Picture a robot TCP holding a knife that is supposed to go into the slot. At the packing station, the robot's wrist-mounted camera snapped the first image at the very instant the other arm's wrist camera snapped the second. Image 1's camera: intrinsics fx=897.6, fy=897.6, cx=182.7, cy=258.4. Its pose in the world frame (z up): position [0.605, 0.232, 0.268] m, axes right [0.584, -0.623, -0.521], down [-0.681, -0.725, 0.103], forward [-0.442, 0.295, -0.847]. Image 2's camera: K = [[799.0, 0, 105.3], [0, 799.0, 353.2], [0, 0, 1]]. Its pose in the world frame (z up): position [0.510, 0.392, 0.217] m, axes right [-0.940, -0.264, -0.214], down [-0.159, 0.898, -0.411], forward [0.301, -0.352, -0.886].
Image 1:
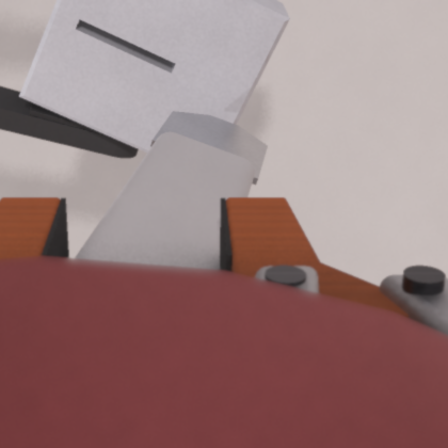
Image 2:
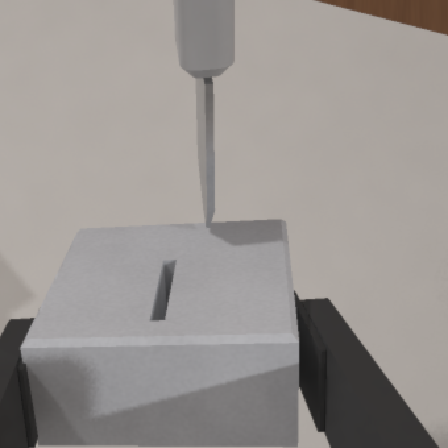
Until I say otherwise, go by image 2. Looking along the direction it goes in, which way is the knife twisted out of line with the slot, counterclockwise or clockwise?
It's twisted 7° counterclockwise out of line.
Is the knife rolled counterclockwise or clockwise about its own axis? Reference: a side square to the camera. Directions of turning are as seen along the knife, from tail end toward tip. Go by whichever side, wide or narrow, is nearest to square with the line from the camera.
Counterclockwise
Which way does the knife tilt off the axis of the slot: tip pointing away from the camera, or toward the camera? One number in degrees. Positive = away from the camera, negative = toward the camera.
9
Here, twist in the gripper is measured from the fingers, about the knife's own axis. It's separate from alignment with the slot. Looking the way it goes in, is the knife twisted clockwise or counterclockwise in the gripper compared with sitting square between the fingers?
It's twisted clockwise in the gripper.
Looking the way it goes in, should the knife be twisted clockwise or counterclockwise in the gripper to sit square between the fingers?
It should be twisted counterclockwise in the gripper.
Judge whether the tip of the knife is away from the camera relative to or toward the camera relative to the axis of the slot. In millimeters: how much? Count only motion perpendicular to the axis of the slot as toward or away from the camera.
26.2 mm away
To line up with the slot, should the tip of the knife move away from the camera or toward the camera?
Toward
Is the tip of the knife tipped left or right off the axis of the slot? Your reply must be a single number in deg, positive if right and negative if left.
-1
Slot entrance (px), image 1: (125, 46)
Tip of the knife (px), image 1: (223, 121)
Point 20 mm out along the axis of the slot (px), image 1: (119, 69)
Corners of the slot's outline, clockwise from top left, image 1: (79, 19), (175, 63), (171, 73), (75, 29)
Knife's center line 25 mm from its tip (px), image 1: (208, 154)
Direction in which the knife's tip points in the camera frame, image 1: [0.17, -0.40, 0.90]
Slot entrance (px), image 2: (164, 287)
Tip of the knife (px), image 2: (206, 219)
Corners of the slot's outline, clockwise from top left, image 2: (163, 260), (176, 259), (164, 320), (149, 320)
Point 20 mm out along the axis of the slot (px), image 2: (154, 170)
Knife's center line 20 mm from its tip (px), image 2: (204, 119)
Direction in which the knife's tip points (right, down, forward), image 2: [0.10, 0.78, 0.62]
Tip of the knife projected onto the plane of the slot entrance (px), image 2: (206, 226)
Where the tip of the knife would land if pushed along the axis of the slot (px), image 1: (223, 119)
